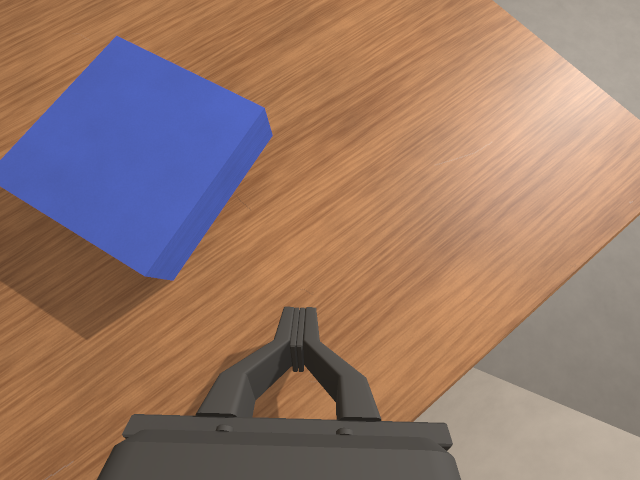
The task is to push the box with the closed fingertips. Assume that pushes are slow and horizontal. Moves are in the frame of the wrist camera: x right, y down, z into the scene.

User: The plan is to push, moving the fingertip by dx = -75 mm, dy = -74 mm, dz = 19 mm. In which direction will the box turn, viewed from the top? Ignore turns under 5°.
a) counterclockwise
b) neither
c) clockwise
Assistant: b
